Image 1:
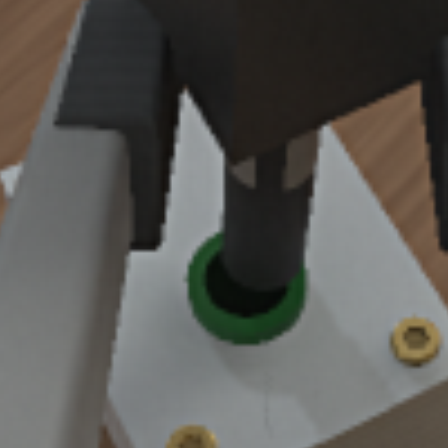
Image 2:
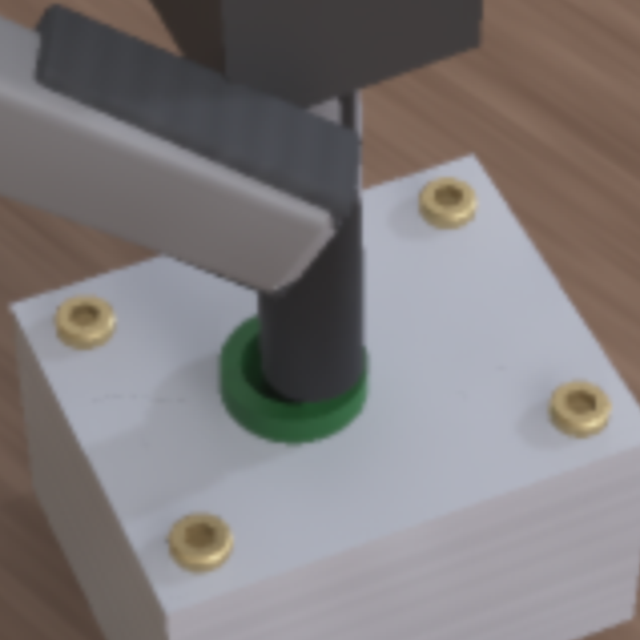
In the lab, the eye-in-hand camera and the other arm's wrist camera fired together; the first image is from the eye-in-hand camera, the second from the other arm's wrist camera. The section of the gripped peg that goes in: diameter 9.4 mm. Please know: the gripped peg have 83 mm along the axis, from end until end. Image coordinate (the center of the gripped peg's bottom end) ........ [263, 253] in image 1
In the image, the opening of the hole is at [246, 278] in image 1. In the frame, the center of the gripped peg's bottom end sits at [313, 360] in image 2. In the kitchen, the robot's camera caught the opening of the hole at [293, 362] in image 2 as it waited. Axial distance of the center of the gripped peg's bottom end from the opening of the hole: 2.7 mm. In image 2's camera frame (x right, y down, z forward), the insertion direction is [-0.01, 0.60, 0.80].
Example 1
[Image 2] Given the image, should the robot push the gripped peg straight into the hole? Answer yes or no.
No. Swing the gripped peg's back end 3 degrees to the far side, pivoting on its bottom. Move the gripped peg 1.8 mm left and 2.0 mm to the far side. Then guide it straight in.

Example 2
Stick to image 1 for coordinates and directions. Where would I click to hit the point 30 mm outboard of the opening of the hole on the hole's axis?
[239, 145]

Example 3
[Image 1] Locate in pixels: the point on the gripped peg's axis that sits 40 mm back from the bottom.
[278, 64]

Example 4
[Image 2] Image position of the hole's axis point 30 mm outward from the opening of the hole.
[291, 130]

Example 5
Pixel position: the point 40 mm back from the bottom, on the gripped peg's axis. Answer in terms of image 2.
[301, 54]

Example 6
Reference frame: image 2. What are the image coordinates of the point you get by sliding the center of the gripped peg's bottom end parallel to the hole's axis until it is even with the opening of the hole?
[313, 379]

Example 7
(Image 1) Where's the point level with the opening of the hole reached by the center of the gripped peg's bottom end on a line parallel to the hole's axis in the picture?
[263, 263]
